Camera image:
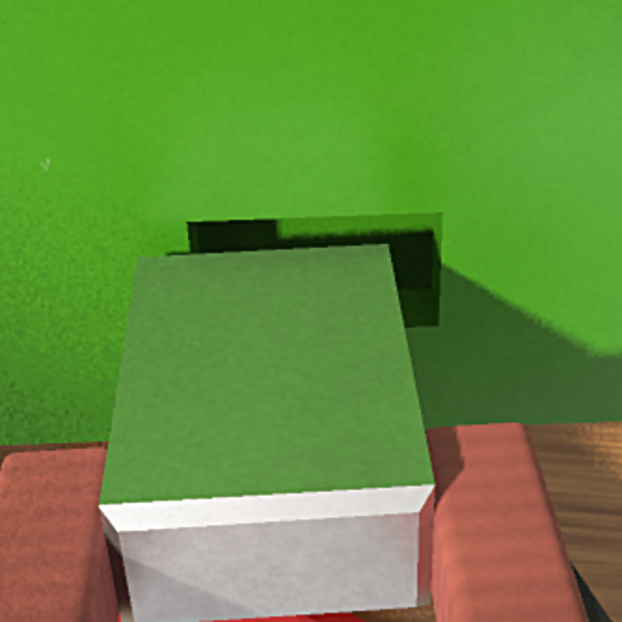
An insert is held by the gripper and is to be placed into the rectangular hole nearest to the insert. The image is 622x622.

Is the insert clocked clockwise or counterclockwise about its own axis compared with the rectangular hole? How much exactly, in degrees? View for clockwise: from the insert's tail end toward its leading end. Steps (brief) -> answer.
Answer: Across its leading end, its midline runs from [159, 303] to [373, 291]
Matched to the rectangular hole, that would run from [159, 303] to [373, 291]
So it's rolled about 0°
Answer: 0 deg
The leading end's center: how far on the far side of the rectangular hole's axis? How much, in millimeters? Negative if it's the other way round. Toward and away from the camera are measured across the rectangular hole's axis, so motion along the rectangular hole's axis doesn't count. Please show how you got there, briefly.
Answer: Leading end at [266, 297], rectangular hole at [317, 275]
Gap along the axis ≈ 1.6 mm
Pushed straight in, it lands at [266, 287]
Its miss has a component of 12.1 px farther from the camera
Scale that way ≈ 8.98 px/mm
Offset = 12.1 / 8.98 = 1.3 mm
Answer: 1.3
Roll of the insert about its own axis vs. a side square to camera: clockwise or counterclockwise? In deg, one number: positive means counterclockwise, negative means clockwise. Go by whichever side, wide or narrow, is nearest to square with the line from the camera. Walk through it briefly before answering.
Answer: Across its leading end, its midline runs from [159, 303] to [373, 291]
Square to the camera, that would run from [158, 300] to [373, 294]
So it's rolled about 2° counterclockwise
Answer: 2
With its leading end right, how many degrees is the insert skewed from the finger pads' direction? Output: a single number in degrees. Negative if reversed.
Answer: 0
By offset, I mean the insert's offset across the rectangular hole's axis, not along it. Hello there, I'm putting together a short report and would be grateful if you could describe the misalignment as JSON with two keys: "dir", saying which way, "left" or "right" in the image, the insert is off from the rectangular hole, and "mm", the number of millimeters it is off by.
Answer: {"dir": "left", "mm": 4.6}
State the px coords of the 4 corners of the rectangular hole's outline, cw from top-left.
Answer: [186, 221], [442, 212], [438, 326], [198, 335]
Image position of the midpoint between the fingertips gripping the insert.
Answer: [271, 481]
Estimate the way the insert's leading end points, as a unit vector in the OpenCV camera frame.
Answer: [-0.06, -0.54, 0.84]
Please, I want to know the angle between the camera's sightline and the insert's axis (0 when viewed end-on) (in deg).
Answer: 35
